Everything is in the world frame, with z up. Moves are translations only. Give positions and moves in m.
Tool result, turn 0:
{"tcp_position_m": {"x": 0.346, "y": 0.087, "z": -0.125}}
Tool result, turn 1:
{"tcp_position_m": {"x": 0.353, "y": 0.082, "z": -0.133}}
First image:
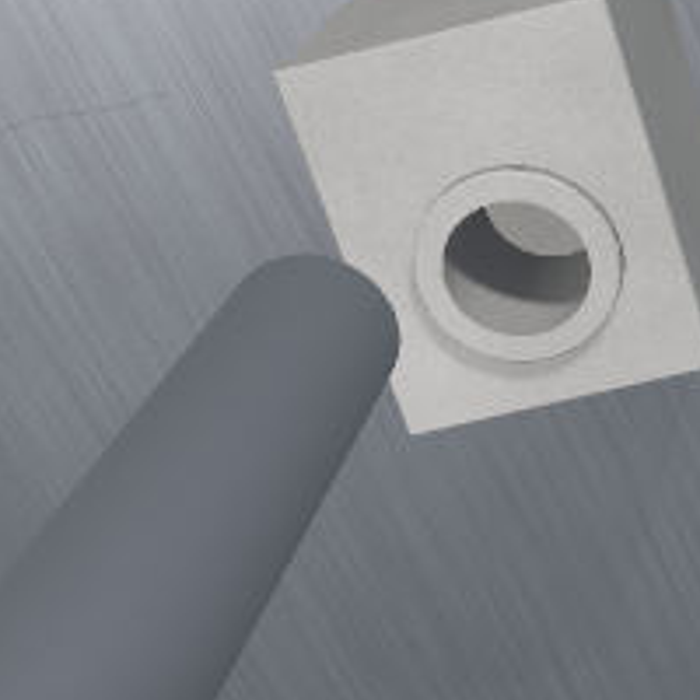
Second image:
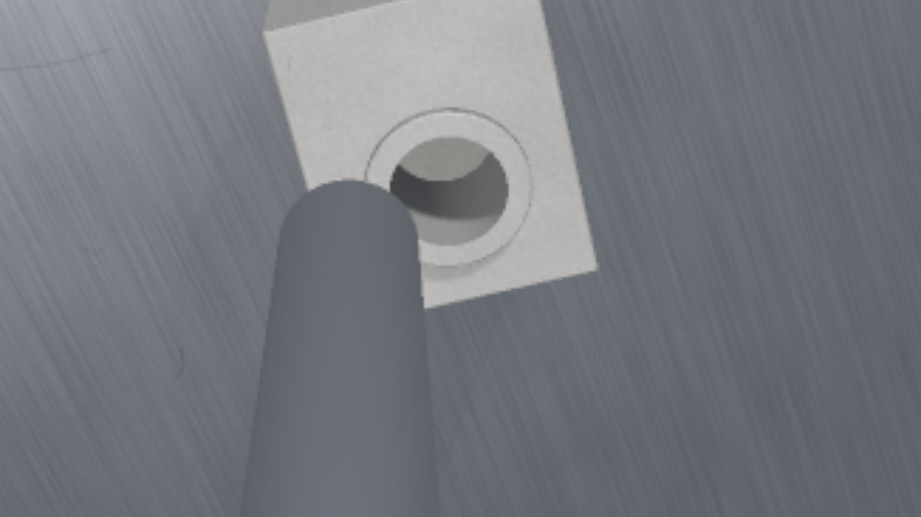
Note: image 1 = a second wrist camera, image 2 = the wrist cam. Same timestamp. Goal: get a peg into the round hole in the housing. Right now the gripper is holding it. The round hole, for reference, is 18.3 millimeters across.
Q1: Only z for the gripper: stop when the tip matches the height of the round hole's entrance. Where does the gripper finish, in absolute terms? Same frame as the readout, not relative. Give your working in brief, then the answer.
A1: Now at {"x": 0.353, "y": 0.082, "z": -0.133}
Move by {"x": 0.000, "y": 0.000, "z": -0.032}
x: 0.353 + 0.000 = 0.353
y: 0.082 + 0.000 = 0.082
z: -0.133 - 0.032 = -0.165
Answer: {"x": 0.353, "y": 0.082, "z": -0.165}
